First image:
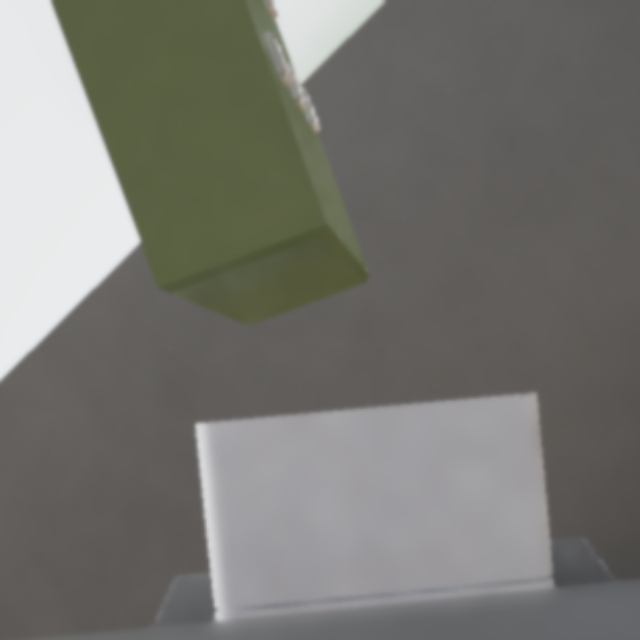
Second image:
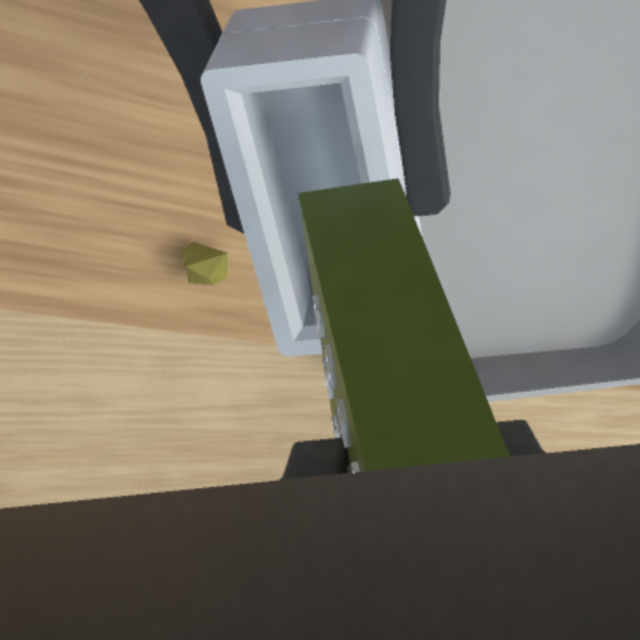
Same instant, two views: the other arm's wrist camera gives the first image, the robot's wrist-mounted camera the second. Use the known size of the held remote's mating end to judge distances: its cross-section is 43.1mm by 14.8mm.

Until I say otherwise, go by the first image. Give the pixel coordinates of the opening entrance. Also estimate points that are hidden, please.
x=368, y=419
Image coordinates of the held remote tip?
x=280, y=287
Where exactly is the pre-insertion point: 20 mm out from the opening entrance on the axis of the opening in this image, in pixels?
x=346, y=195
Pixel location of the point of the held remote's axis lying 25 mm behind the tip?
x=187, y=33
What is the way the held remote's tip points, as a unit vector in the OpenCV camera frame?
[0.34, 0.94, 0.07]
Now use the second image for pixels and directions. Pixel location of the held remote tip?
x=363, y=306
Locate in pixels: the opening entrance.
x=318, y=219
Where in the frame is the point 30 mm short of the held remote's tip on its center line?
x=397, y=424
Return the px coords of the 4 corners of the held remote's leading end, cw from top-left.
x=302, y=194, x=393, y=180, x=414, y=403, x=336, y=417
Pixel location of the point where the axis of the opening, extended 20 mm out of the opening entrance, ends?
x=301, y=289
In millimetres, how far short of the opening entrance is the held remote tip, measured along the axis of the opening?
13.4 mm
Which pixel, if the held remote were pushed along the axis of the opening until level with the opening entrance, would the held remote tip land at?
x=370, y=260
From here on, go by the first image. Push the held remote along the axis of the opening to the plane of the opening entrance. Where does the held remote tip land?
x=294, y=429
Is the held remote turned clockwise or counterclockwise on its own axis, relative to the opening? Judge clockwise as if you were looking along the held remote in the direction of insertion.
clockwise
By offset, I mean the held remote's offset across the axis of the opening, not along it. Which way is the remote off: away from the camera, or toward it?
away
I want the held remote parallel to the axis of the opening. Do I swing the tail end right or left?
right
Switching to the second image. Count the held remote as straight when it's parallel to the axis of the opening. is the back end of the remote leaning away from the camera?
no
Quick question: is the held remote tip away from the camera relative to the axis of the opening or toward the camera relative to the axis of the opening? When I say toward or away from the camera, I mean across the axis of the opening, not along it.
away
